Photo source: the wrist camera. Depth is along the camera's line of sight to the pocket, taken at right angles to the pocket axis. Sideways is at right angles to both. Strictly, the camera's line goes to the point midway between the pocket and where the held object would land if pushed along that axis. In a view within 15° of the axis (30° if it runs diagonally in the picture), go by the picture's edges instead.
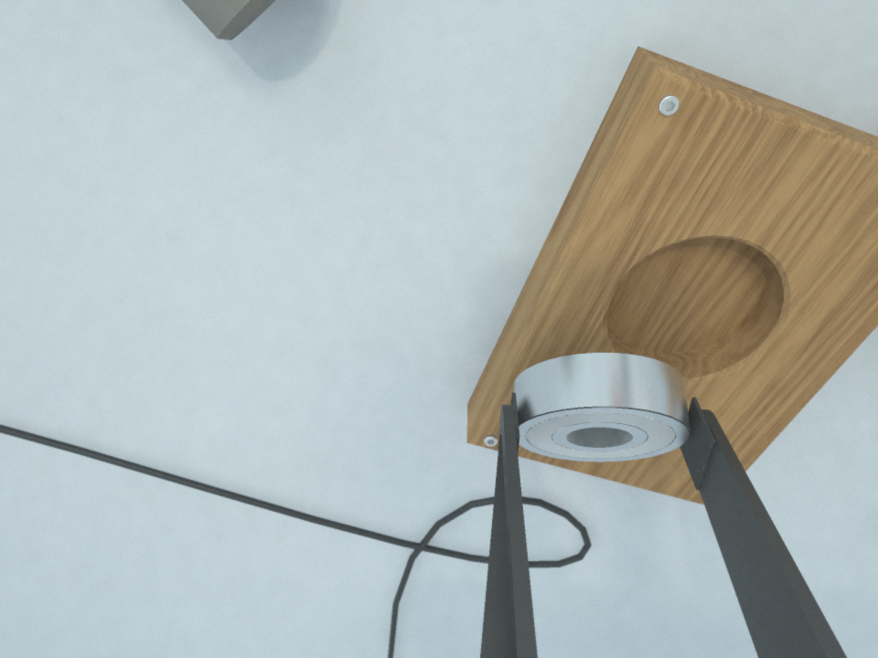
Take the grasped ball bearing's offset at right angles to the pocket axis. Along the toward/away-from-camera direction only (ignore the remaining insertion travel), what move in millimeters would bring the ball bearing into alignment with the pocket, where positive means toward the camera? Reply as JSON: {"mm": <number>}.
{"mm": 5.0}
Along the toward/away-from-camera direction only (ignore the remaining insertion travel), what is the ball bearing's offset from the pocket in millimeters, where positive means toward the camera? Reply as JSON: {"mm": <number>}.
{"mm": -5.0}
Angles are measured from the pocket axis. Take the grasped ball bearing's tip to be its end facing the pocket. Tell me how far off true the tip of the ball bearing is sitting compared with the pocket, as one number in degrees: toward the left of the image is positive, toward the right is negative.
-12°
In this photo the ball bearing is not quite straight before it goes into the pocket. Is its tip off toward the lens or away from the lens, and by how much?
Toward the lens, 24°
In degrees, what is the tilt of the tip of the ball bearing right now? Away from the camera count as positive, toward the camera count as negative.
-24°
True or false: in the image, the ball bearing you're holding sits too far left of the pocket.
True
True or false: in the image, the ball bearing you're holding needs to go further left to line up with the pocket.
False
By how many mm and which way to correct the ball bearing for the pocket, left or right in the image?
28.1 mm right
